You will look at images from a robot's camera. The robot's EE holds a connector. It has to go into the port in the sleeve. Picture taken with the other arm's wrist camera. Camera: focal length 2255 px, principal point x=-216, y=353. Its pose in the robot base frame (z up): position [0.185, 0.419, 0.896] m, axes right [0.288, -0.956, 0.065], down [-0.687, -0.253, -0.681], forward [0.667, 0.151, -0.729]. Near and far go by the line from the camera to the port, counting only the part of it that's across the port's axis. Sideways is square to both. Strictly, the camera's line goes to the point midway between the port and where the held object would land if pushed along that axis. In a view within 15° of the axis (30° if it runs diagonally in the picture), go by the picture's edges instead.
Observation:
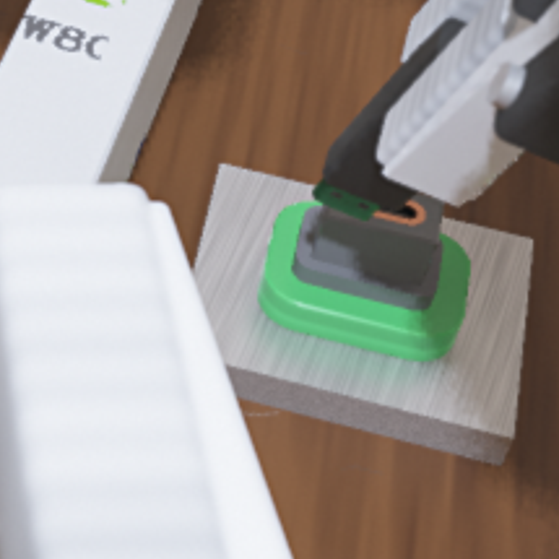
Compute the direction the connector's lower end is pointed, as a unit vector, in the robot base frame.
[0.27, 0.23, -0.93]
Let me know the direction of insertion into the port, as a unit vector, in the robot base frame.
[0.00, 0.00, -1.00]
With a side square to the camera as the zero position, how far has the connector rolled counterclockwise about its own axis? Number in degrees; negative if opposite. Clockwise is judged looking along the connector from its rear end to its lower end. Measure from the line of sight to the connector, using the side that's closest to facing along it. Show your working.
Across its lower end, its midline runs from x=311, y=191 to x=370, y=216
Square to the camera, that would run from x=316, y=182 to x=365, y=225
So it's rolled about 23° counterclockwise
So: +23
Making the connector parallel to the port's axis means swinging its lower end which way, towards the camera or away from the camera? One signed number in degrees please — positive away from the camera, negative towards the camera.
-15
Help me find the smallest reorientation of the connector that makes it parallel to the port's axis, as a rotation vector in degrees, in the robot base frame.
[-13, 16, 0]
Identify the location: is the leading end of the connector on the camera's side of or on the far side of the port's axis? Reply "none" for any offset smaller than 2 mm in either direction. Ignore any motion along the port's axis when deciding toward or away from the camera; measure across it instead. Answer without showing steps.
Camera's side
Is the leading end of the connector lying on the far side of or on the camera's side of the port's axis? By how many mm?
Camera's side, 11.6 mm
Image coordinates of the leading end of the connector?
x=340, y=204
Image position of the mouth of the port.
x=385, y=206
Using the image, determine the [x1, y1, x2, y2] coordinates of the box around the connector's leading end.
[310, 186, 370, 221]
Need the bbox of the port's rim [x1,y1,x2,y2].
[353, 194, 417, 219]
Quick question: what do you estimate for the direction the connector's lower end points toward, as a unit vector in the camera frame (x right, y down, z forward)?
[-0.20, 0.39, 0.90]
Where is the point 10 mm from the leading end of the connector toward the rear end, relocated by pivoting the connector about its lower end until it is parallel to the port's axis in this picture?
x=360, y=145
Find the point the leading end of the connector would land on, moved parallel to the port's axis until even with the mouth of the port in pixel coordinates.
x=325, y=249
